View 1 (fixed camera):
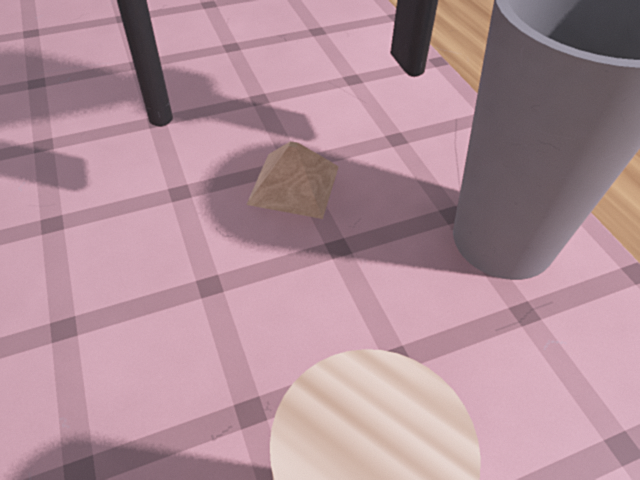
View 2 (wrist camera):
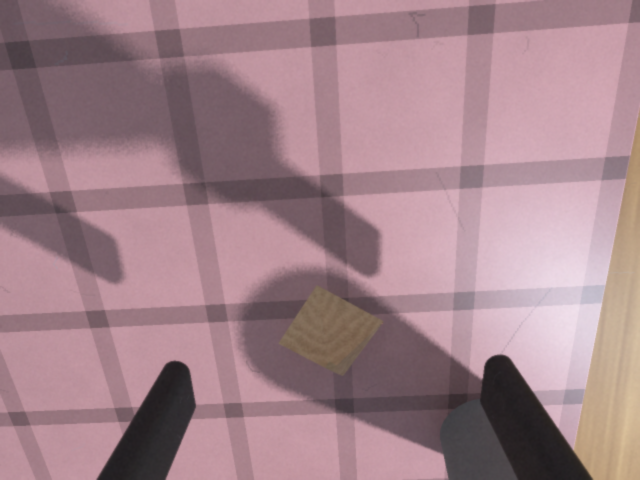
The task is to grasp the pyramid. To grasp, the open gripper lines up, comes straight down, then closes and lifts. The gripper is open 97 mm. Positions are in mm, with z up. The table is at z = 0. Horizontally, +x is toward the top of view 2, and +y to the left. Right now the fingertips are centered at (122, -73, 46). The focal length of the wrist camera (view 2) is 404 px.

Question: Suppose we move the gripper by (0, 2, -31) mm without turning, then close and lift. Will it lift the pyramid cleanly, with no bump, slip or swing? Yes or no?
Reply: No

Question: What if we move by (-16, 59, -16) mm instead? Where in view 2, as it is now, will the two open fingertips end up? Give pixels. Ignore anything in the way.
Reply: (64, 387) and (308, 383)

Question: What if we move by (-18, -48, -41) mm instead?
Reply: (333, 356) and (551, 352)
